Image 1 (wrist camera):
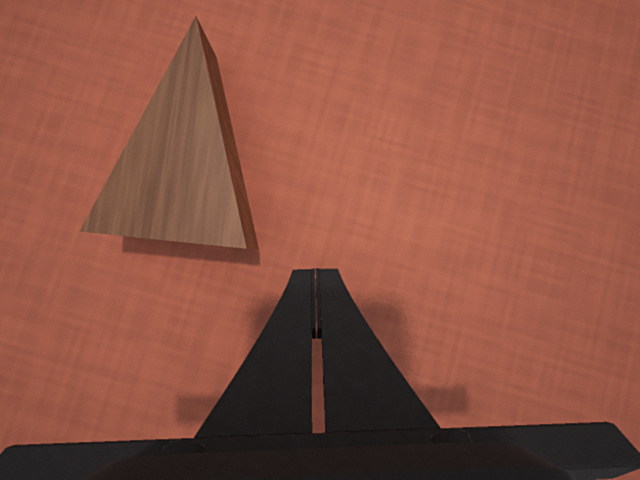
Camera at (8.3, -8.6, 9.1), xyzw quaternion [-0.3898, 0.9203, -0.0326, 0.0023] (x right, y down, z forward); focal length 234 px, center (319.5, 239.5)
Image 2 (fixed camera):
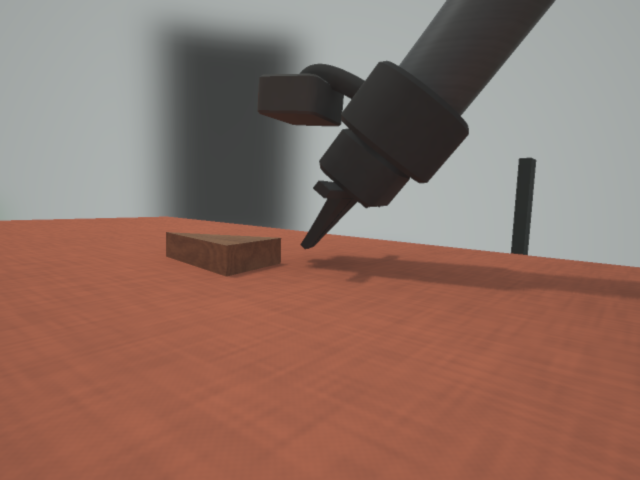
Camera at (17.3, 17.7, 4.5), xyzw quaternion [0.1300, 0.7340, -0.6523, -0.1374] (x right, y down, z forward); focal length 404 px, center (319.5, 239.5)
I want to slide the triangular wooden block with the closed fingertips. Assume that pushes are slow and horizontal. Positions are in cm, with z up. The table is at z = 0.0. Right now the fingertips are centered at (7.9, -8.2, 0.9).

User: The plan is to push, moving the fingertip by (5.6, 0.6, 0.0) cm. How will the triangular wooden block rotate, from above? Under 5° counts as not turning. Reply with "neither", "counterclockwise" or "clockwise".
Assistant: clockwise

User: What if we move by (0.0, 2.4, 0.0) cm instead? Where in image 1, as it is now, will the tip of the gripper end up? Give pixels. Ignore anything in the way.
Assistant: (265, 321)
